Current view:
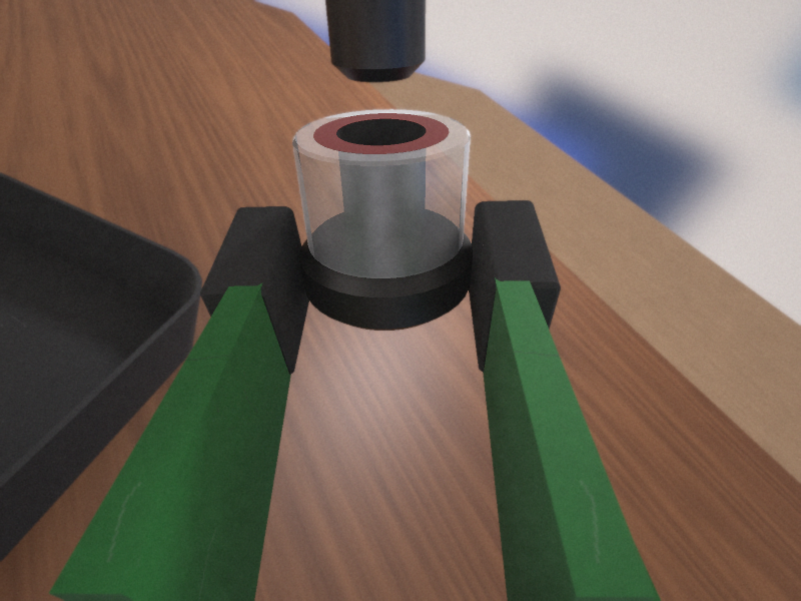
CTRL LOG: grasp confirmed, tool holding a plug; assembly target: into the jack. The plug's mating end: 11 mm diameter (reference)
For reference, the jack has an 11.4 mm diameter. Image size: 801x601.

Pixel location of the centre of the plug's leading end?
(378, 75)
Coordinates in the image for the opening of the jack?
(381, 131)
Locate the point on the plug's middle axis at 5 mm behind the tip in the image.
(376, 27)
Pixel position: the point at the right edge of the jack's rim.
(425, 130)
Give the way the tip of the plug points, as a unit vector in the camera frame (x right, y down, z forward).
[0.02, 0.81, 0.59]
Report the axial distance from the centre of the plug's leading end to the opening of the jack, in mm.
6.5 mm
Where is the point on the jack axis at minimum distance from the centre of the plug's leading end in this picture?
(378, 75)
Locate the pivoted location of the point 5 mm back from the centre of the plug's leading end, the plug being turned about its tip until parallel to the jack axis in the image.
(376, 27)
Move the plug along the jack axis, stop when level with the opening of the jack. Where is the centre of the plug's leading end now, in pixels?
(381, 131)
